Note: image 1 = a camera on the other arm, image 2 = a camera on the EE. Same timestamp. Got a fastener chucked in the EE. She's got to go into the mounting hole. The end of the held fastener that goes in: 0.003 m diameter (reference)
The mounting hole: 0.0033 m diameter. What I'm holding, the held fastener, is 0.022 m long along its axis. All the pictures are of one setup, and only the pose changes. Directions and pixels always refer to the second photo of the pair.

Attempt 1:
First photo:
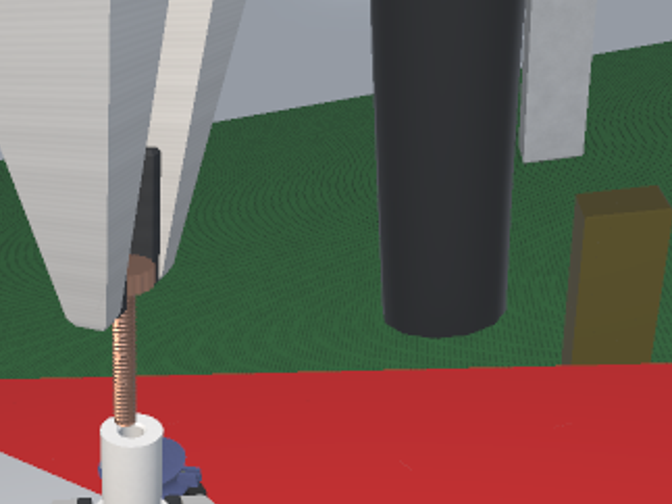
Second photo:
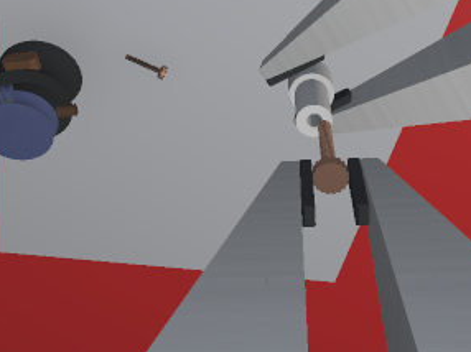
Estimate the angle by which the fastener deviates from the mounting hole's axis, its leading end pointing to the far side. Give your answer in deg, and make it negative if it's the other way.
0.0

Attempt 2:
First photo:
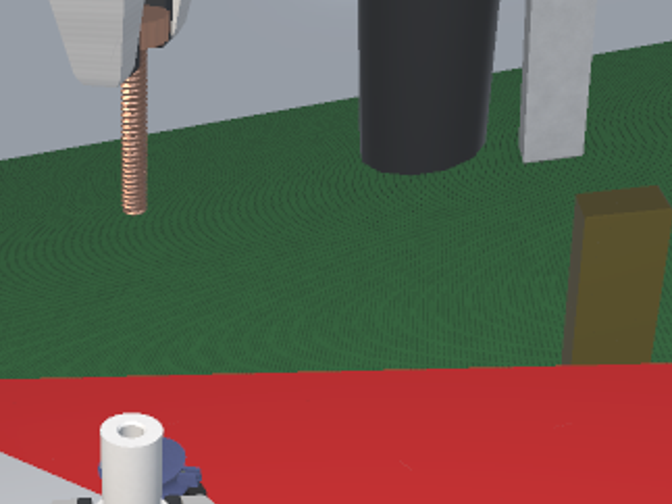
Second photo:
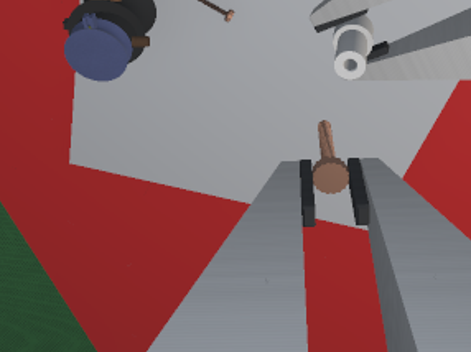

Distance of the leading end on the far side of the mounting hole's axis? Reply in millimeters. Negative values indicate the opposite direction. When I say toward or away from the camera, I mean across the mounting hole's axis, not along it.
+1.7

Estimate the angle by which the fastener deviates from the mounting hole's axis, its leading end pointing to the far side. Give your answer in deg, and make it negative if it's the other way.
+4.6
